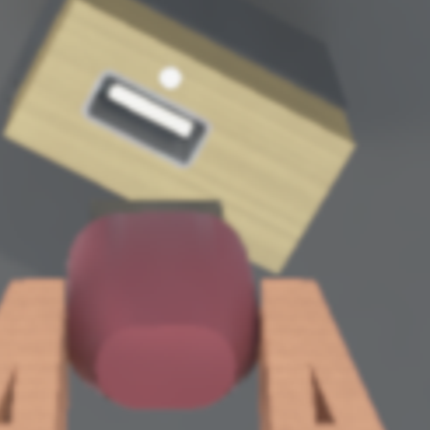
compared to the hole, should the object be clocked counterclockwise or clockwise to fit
clockwise
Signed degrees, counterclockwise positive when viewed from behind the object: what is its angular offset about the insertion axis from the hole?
+28
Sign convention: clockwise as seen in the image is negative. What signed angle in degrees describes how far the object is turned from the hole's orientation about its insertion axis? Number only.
28
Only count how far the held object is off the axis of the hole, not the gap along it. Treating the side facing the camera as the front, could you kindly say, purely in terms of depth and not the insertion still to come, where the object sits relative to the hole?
In front of it
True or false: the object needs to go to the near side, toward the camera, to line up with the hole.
False
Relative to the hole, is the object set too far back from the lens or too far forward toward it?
Too far forward toward the lens, 1 mm.
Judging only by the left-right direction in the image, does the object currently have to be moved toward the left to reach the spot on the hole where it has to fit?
Yes
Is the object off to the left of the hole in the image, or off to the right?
It's off to the right.
